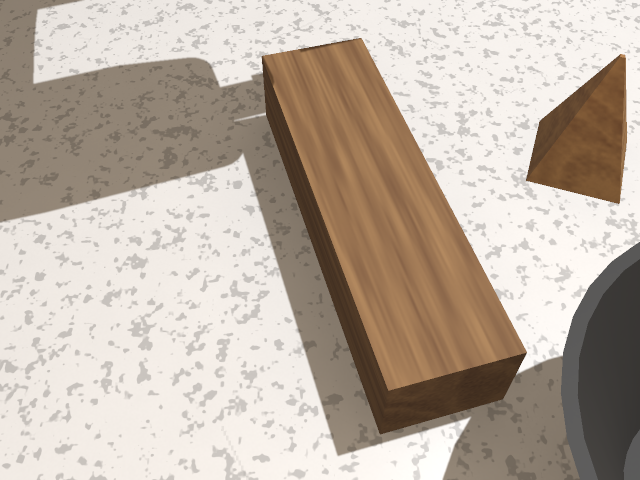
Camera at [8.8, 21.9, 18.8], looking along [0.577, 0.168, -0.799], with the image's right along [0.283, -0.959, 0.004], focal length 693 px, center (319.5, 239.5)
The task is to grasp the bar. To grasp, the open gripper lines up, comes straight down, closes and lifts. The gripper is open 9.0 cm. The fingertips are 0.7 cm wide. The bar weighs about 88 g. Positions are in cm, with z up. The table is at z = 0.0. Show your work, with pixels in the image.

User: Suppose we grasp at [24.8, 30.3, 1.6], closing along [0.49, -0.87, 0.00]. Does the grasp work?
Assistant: Open fingertips: [87, 153] and [341, 112]
Their height above the table: 1.6 cm
Way in: a finger hits the bar at [343, 80].
Answer: No.
